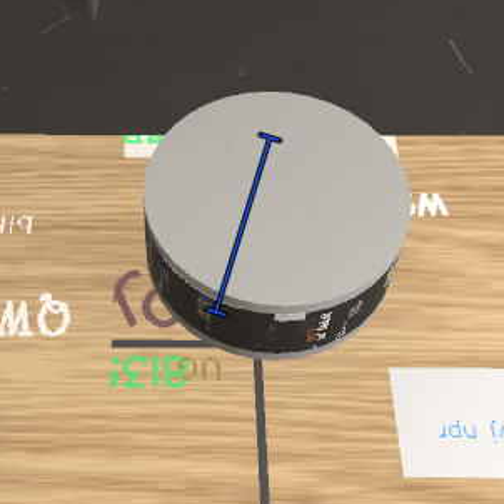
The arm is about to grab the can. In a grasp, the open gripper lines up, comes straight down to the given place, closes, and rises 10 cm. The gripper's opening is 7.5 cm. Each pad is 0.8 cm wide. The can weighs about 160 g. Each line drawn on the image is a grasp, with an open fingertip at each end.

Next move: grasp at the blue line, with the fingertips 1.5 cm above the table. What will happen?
A finger hits the can on the way in.
